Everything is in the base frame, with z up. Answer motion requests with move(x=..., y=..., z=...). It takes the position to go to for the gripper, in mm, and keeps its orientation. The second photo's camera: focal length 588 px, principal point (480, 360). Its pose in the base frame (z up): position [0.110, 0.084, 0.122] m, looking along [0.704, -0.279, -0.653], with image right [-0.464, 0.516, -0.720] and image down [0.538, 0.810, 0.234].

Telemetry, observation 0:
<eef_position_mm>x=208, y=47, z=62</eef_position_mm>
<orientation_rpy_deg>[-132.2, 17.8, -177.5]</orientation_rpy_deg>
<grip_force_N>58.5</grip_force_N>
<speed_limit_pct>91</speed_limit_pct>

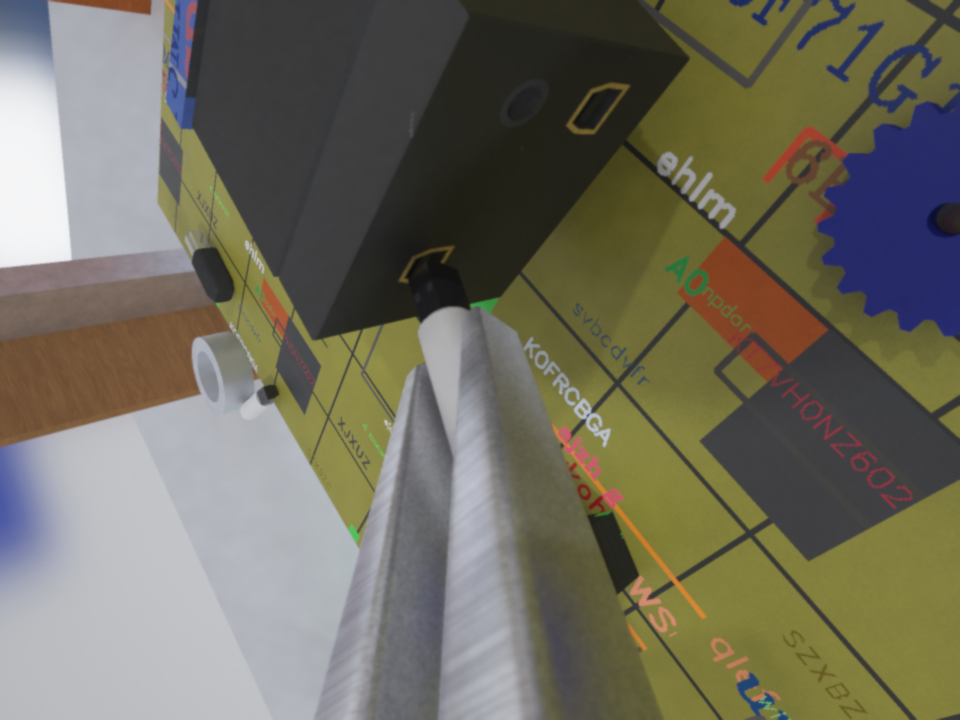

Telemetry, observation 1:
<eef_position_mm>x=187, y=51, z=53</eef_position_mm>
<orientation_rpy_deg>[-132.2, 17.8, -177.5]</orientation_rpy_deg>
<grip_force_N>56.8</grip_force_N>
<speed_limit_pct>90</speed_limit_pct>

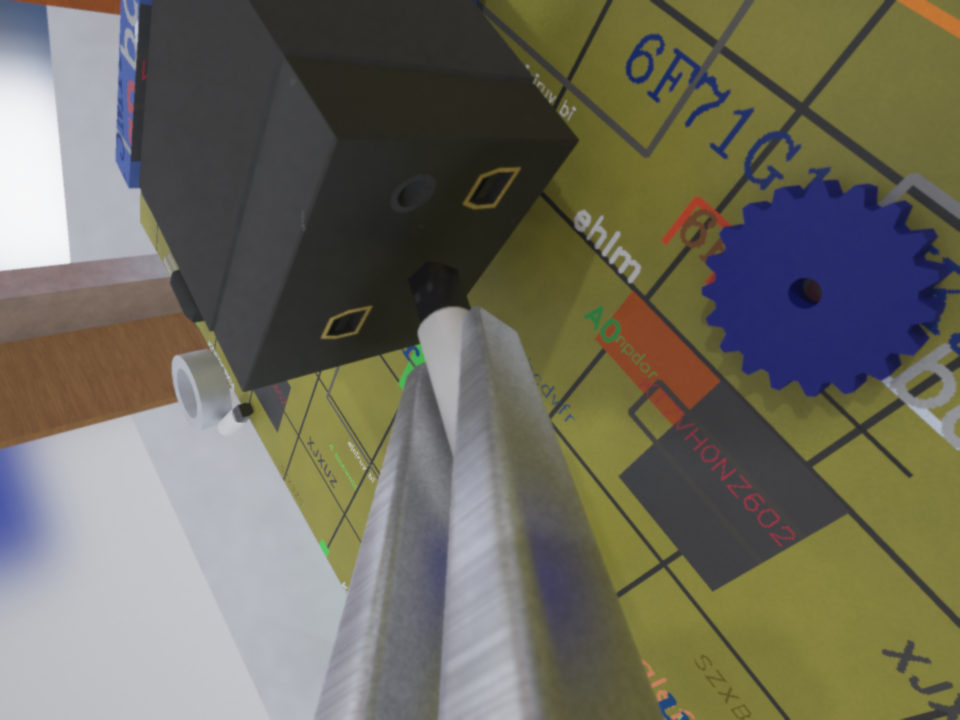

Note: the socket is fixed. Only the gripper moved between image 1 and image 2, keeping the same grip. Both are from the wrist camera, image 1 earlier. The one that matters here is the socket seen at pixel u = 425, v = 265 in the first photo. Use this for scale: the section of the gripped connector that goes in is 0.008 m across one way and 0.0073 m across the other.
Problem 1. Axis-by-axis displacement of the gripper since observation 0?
x=-21, y=4, z=-9

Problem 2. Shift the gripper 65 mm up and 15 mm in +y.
move(x=187, y=66, z=118)

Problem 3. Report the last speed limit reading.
90%
